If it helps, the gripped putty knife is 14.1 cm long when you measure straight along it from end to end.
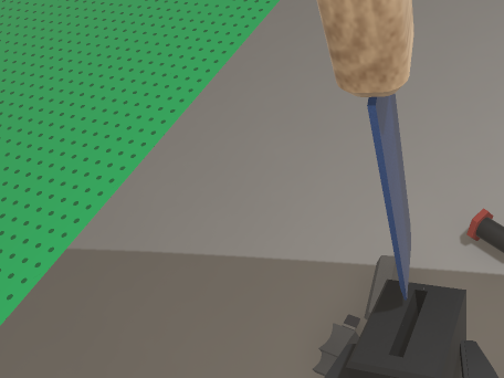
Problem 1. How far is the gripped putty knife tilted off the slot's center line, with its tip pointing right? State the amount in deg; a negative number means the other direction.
0
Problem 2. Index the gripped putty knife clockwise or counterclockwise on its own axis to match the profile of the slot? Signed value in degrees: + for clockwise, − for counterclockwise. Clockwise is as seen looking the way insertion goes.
12
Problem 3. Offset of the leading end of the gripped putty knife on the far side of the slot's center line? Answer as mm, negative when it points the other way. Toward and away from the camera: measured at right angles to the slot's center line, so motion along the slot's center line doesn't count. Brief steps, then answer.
Tip at (408, 271), slot at (409, 321)
Gap along the axis ≈ 4.7 mm
Pushed straight in, it lands at (409, 282)
Its miss has a component of 37.9 px to the far side
Scale that way ≈ 2.36 px/mm
Offset = 37.9 / 2.36 = 16.1 mm
So: 16.1
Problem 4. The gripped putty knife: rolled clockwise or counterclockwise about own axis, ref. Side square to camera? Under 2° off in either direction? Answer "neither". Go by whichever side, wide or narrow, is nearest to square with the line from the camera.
clockwise
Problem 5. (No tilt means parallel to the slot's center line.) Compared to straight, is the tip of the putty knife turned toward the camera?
No
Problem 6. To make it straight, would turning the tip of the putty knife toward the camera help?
Yes
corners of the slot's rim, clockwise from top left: (414, 289), (427, 291), (403, 357), (388, 354)
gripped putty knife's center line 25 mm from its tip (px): (399, 213)
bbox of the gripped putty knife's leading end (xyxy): [404, 245, 411, 299]
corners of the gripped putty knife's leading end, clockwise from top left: (409, 245), (411, 245), (406, 299), (404, 299)
